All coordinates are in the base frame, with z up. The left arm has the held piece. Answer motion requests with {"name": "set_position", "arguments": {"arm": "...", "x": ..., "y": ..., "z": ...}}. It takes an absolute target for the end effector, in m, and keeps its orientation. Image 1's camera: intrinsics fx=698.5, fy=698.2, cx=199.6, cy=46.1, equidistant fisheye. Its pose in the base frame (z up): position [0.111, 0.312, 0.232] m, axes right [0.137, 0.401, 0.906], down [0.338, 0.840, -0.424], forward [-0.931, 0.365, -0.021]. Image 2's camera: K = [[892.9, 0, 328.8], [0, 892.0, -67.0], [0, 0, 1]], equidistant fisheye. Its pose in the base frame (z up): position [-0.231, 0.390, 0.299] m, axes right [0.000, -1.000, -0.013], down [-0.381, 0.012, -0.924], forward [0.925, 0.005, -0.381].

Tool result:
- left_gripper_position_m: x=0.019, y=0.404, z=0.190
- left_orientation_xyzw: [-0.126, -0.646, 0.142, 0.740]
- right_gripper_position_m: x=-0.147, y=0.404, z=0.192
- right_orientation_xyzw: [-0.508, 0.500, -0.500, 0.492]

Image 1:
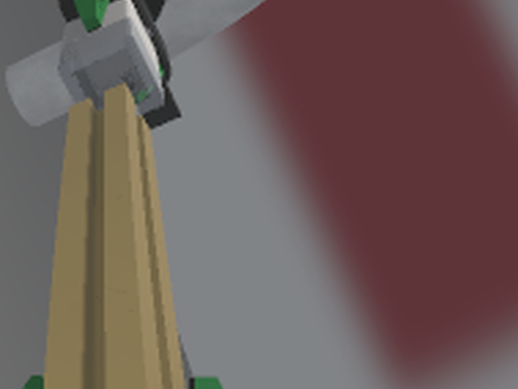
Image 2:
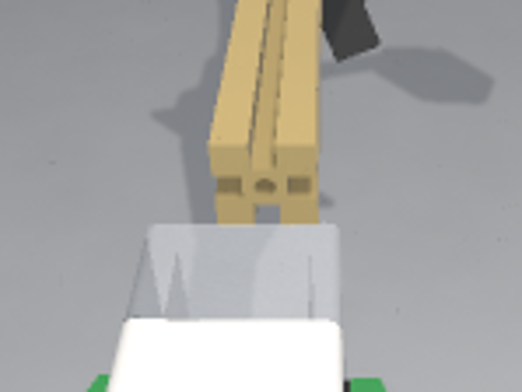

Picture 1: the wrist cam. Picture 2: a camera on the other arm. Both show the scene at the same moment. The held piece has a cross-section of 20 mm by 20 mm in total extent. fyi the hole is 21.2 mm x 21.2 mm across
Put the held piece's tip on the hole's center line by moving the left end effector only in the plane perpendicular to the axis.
{"name": "set_position", "arguments": {"arm": "left", "x": 0.019, "y": 0.405, "z": 0.190}}
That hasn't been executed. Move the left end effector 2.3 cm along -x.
{"name": "set_position", "arguments": {"arm": "left", "x": -0.004, "y": 0.404, "z": 0.190}}
